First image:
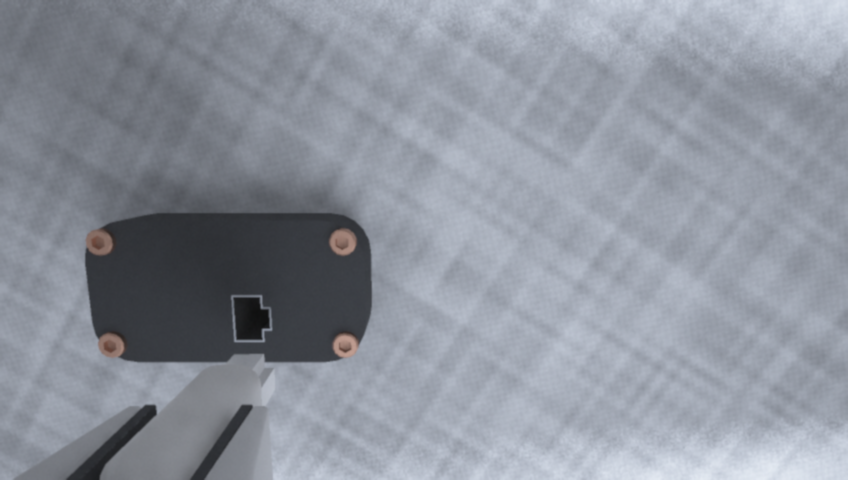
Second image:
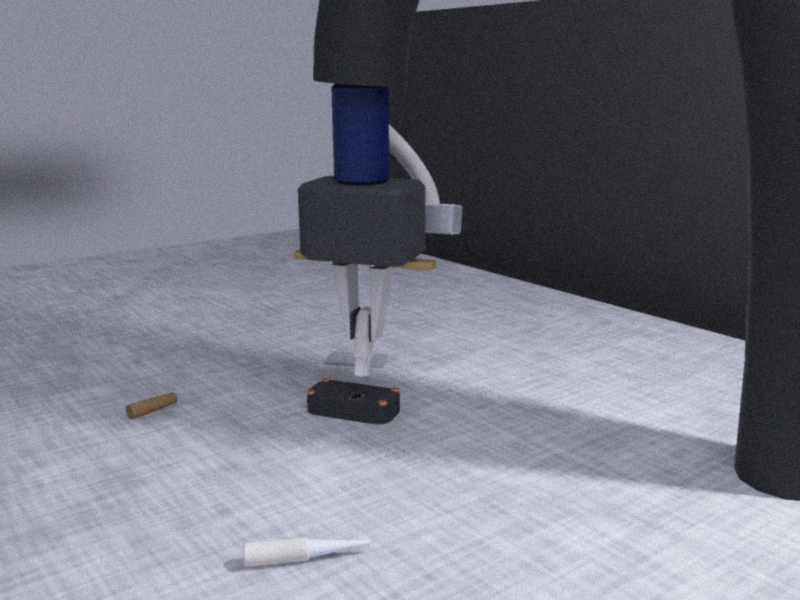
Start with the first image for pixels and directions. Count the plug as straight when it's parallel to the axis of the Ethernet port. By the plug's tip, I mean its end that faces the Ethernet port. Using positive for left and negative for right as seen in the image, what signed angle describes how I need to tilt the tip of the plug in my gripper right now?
-4.5°

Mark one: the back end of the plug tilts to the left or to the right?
right

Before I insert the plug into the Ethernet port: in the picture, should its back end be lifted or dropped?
Dropped

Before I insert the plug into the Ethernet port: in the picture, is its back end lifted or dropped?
Lifted

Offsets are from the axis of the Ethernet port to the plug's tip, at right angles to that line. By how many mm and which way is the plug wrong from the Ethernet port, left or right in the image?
7.9 mm right

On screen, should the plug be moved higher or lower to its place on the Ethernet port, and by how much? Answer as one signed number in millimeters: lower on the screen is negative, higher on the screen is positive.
+6.5 mm

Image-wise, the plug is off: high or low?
Low
